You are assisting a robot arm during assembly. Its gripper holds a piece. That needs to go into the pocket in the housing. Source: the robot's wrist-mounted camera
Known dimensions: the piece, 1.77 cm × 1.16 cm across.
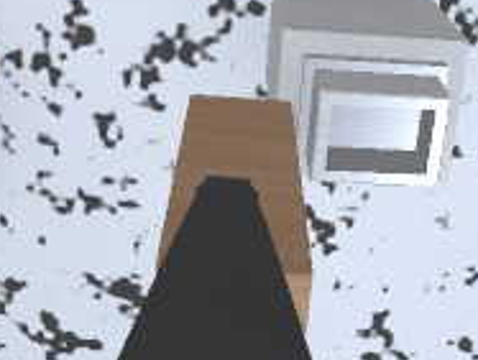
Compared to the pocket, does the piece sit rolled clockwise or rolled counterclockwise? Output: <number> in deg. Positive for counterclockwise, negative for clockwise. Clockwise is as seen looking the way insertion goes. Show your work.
Across its tip, its midline runs from (189, 124) to (288, 130)
Matched to the pocket, that would run from (189, 124) to (288, 130)
So it's rolled about 0°
=> 0

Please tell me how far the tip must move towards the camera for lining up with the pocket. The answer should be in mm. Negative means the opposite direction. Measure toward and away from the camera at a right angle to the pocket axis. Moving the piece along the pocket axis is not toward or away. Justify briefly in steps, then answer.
Tip at (238, 127), pocket at (380, 140)
Gap along the axis ≈ 1.8 mm
Pushed straight in, it lands at (239, 123)
Its miss has a component of 40.2 px towards the camera
Scale that way ≈ 5.08 px/mm
Offset = 40.2 / 5.08 = 7.9 mm
=> -7.9
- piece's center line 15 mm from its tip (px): (237, 163)
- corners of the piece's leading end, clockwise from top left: (190, 93), (291, 100), (286, 160), (187, 153)
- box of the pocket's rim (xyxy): [324, 104, 436, 174]
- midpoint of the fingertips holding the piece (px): (222, 268)
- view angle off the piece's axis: 23°
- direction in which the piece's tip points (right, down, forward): [-0.03, -0.25, 0.97]
